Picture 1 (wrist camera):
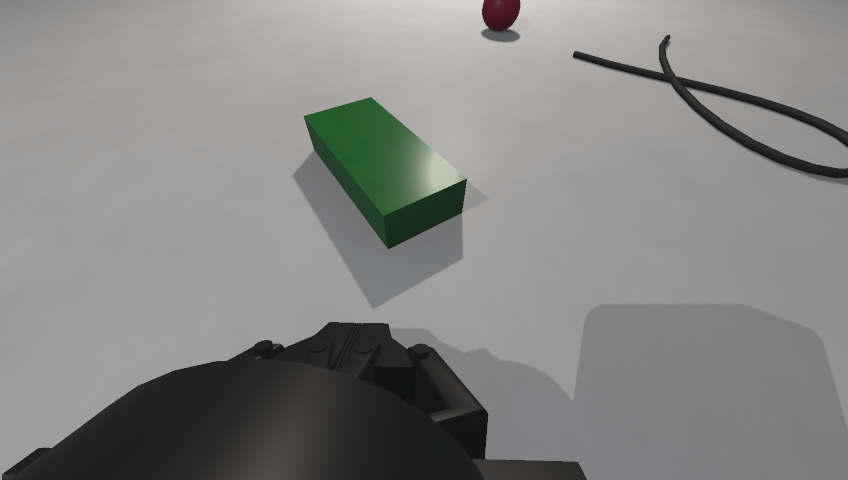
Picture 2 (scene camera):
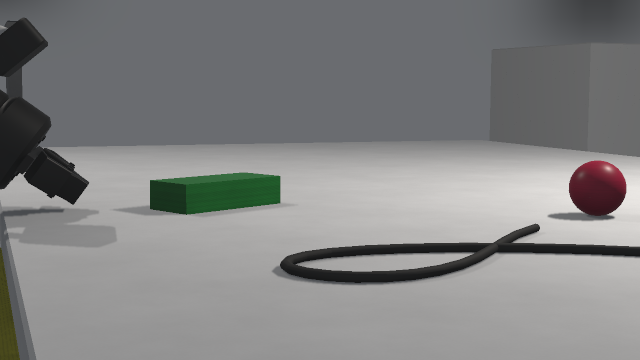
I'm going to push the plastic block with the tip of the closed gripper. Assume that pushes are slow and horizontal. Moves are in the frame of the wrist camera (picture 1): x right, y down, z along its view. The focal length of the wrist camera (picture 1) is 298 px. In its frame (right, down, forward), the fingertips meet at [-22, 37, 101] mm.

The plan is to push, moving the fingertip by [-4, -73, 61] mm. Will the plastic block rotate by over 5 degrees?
Yes.

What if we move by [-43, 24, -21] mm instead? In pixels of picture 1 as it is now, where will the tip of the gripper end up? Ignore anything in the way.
[183, 465]

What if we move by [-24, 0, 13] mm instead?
[305, 336]
